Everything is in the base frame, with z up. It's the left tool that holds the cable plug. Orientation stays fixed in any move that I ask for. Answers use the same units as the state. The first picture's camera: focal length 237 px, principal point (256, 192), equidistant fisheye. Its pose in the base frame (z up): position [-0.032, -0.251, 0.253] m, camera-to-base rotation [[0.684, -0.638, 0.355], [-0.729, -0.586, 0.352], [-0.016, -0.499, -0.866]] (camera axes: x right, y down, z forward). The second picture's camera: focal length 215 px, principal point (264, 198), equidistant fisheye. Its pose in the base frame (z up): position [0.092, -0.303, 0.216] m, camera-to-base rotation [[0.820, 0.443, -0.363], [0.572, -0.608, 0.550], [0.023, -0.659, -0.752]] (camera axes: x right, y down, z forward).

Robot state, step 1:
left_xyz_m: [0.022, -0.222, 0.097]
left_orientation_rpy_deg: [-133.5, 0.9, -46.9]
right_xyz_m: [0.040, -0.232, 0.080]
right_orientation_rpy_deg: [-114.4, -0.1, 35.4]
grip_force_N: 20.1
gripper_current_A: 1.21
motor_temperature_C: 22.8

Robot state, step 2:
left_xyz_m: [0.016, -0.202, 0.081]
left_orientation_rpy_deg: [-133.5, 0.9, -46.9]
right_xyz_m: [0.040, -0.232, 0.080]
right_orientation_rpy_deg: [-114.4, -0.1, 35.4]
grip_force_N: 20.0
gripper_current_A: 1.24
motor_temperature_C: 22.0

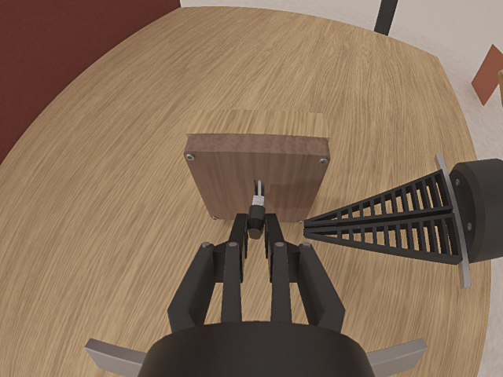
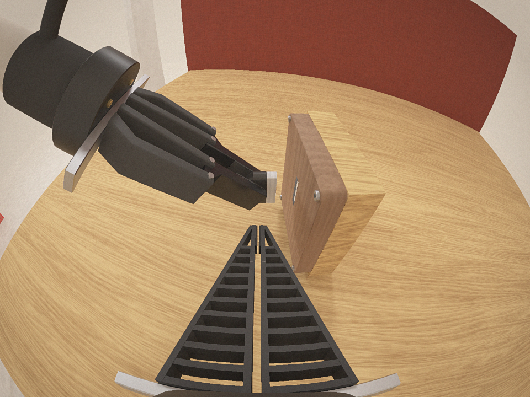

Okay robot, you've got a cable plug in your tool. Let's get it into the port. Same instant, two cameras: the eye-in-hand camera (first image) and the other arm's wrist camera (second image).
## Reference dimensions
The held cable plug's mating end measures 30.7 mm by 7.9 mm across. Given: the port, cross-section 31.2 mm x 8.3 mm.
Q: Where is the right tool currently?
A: [0.040, -0.232, 0.080]
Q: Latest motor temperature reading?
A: 22.0 C
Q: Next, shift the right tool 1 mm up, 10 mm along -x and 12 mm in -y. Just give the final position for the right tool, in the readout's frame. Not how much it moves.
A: [0.030, -0.244, 0.081]
